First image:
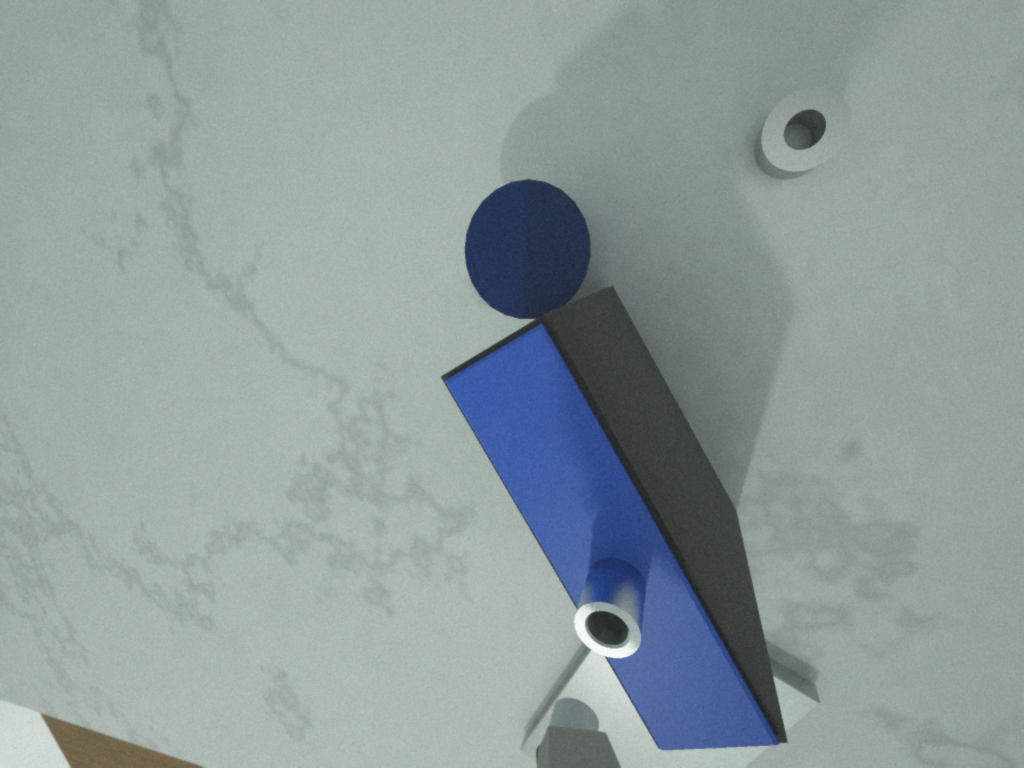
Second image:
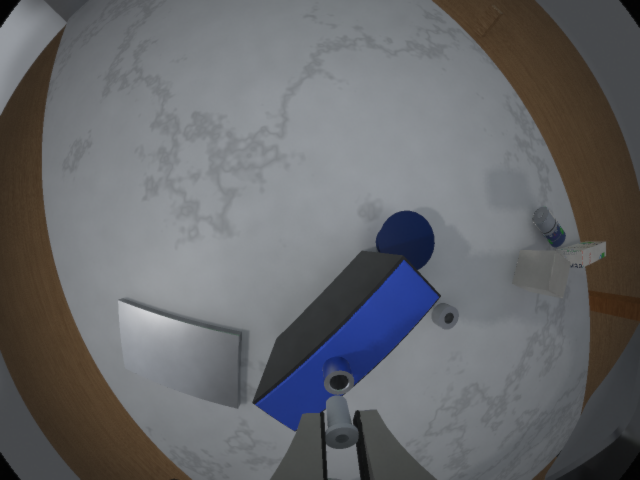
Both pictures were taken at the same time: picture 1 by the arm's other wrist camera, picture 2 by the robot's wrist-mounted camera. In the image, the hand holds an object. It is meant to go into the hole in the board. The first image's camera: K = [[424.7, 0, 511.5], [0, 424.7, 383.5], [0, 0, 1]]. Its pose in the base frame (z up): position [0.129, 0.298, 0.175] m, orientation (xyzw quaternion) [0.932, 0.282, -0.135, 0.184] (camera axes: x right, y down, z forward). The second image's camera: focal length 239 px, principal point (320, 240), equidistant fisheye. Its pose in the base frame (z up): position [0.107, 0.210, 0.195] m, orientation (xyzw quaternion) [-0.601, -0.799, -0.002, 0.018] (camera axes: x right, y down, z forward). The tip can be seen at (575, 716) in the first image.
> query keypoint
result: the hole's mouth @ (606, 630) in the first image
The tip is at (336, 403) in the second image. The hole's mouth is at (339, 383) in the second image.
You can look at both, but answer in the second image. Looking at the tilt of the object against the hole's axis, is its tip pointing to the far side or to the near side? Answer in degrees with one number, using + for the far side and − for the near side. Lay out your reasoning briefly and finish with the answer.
If it were straight, the object would be seen about 39° from end-on
It's seen about 39° from end-on
Its rear end leans 39 - 39 = 0°
So: 0
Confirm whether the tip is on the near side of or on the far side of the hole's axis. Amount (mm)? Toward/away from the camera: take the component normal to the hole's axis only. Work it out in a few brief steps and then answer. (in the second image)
The second image: tip at (336, 403), hole at (339, 383)
The first image: tip at (575, 716), hole at (606, 630)
Let g be the gap along the axis, d the offset away from the second image's camera, and s the offset to the right in the second image
s ≈ -2.4 mm
In the second image it looks 7.3 mm out along the axis: 0.56 g + 0.83 d + 0.02 s = 7.3
In the first image it looks 13.3 mm out along the axis: 0.72 g - 0.7 s = 13.3
Solving: g = 16.1 mm, d = -2.0 mm
So: 2.0 mm to the near side
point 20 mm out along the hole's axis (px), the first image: (586, 735)
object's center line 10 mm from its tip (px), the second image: (339, 421)
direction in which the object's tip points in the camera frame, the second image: [-0.03, 0.02, 1.00]
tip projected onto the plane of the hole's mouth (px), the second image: (332, 380)
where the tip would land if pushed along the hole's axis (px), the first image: (594, 635)
